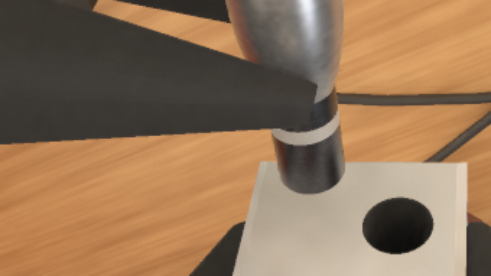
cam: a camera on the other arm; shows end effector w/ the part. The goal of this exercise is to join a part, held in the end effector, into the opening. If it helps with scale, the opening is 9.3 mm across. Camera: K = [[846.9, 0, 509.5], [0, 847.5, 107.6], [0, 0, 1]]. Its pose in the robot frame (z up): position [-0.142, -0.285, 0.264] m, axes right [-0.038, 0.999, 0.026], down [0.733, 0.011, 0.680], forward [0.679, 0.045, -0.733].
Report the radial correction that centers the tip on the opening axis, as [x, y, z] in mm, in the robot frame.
[0.0, 10.5, 0.9]

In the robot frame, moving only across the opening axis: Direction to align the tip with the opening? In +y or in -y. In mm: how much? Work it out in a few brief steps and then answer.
Move right ≈ 10.1 mm, along [-0.01, 0.98, -0.21]
Move away from the camera ≈ -3.0 mm, along [-0.03, -0.21, -0.98]
y: 10.1 × 0.98 + -3.0 × -0.21 = 10.5 mm
Final answer: +y, 10.5 mm

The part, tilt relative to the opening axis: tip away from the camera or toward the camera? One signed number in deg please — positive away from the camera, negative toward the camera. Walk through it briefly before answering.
If it were straight, the part would be seen about 42° from end-on
It's seen about 44° from end-on
Its rear end leans 44 - 42 = 2° away from the camera, so its tip points toward the camera
Final answer: -2

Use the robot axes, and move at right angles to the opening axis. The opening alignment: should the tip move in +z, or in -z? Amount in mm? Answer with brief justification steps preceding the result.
Move right ≈ 10.1 mm, along [-0.01, 0.98, -0.21]
Move away from the camera ≈ -3.0 mm, along [-0.03, -0.21, -0.98]
z: 10.1 × -0.21 + -3.0 × -0.98 = 0.8 mm
Final answer: +z, 0.8 mm

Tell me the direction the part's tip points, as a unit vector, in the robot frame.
[1.00, -0.01, 0.01]

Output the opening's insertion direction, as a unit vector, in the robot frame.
[1.00, 0.00, -0.03]

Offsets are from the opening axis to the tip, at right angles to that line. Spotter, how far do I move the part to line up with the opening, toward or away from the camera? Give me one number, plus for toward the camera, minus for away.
+3.0 mm

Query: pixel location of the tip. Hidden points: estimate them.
(312, 171)

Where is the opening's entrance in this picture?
(398, 225)

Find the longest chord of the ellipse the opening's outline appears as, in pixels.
68 px

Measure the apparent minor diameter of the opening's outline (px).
53 px

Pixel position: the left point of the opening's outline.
(364, 230)

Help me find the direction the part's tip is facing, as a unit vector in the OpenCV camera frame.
[-0.05, 0.74, 0.67]

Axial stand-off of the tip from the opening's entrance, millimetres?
9.9 mm

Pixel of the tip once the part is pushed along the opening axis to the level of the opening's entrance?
(321, 219)
